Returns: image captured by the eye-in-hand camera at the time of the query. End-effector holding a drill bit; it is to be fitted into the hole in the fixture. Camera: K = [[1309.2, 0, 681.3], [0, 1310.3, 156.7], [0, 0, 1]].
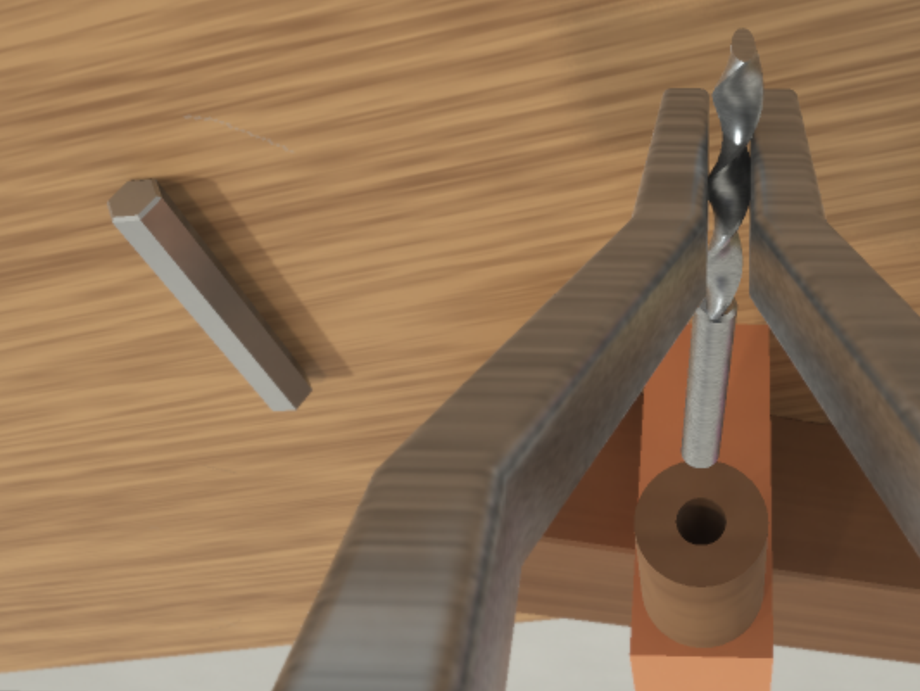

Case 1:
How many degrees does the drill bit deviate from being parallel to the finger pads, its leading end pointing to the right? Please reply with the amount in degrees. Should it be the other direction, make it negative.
-4
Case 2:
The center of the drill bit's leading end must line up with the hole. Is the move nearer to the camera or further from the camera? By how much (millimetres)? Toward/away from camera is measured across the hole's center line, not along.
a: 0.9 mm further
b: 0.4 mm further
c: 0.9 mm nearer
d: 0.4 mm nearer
c
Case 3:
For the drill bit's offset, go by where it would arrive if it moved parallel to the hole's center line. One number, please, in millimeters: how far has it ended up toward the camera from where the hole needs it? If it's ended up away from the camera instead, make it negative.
-0.9 mm
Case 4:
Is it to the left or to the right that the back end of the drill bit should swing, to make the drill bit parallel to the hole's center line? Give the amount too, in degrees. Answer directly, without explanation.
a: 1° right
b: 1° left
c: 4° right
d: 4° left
d
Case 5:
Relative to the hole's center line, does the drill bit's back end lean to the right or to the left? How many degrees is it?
Right, 4°
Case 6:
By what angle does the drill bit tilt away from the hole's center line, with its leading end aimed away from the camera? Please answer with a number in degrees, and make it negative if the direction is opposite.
-6
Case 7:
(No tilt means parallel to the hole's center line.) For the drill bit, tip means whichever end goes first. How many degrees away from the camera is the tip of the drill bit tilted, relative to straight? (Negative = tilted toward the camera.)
-6°
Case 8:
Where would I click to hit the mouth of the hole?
(701, 521)
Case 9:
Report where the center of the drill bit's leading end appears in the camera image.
(700, 453)
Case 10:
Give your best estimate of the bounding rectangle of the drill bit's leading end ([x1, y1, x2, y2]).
[684, 440, 715, 467]
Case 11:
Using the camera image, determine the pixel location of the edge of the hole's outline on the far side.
(700, 497)
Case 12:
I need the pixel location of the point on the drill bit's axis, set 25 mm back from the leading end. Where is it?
(714, 317)
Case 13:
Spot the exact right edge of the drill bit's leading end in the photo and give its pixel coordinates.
(715, 453)
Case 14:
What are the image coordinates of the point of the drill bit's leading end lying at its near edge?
(700, 467)
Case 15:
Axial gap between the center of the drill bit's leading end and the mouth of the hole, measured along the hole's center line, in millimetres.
16.5 mm
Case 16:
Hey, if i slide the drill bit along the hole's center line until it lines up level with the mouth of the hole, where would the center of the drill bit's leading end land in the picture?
(701, 514)
